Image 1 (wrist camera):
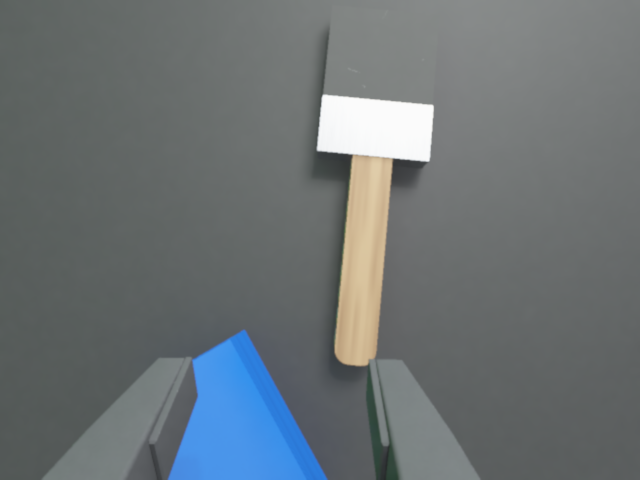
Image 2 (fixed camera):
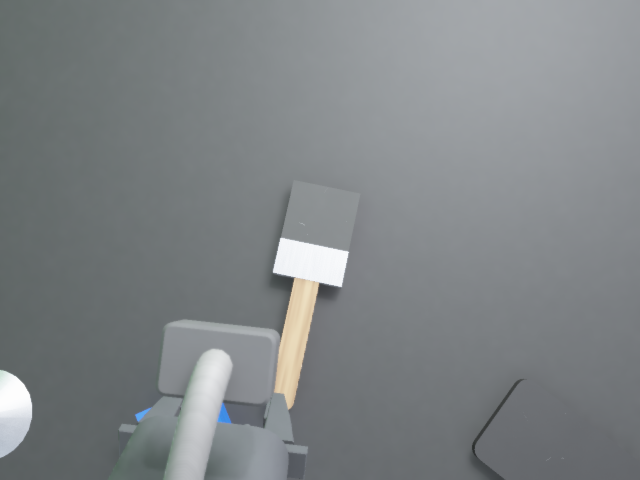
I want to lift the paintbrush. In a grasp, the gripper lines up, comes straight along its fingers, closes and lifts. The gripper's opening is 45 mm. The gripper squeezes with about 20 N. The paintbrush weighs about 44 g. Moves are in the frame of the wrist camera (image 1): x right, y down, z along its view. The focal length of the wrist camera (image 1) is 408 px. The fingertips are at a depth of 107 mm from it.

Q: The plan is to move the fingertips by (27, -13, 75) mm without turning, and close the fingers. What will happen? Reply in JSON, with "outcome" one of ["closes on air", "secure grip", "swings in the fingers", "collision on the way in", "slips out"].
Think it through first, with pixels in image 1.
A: Open fingertips: (308, 291) and (409, 292)
Their height above the table: 10 mm
Way in: clear.
The fingers overlap it by 6 mm from their tips.
Width at the pads: 18 mm
Once gripped, the pads press on it about 5° from head-on.
Weight: about 44 g
Center of mass: (372, 148)
The pads can hold that.
Answer: {"outcome": "secure grip"}
